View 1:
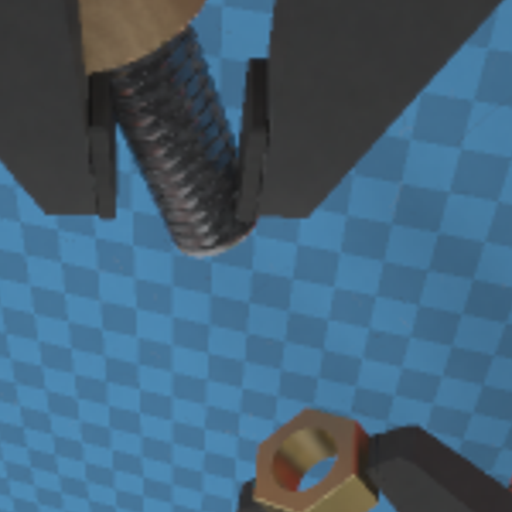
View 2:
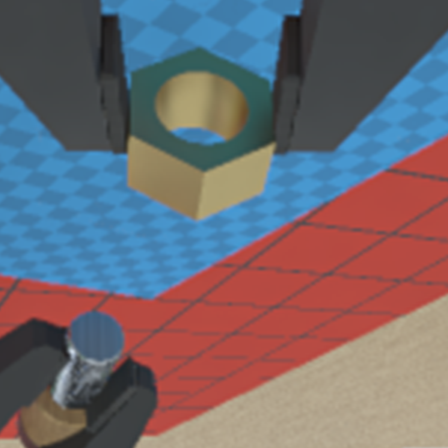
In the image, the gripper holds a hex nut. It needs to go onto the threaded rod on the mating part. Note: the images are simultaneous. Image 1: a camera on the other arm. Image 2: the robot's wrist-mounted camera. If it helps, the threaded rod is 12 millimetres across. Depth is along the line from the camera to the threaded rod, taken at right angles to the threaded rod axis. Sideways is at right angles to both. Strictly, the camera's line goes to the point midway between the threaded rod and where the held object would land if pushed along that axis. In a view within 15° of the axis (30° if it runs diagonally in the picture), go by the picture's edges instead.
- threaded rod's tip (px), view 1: [216, 226]
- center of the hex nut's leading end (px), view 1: [303, 459]
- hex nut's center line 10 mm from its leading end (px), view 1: [328, 486]
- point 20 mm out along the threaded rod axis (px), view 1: [262, 335]
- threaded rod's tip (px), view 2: [97, 336]
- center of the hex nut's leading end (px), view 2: [194, 160]
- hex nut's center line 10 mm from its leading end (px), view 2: [202, 108]
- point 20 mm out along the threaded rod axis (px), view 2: [119, 289]
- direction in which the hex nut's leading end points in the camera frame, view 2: [-0.10, 0.40, 0.91]
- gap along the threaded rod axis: 54.0 mm
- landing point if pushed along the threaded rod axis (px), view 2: [114, 321]
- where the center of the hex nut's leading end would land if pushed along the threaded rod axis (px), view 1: [196, 211]

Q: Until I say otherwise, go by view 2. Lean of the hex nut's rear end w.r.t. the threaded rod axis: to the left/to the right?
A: left

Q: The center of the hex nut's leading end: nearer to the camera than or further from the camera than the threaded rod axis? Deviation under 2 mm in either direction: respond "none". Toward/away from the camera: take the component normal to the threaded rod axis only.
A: further

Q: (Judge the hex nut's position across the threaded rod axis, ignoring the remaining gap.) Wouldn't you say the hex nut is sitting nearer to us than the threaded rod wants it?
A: No

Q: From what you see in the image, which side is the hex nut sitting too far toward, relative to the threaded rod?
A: The right

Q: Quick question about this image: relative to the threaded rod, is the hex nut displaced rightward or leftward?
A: It's displaced rightward.

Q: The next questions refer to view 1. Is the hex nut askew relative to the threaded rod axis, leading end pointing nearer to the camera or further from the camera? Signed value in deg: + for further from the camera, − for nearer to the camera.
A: -1
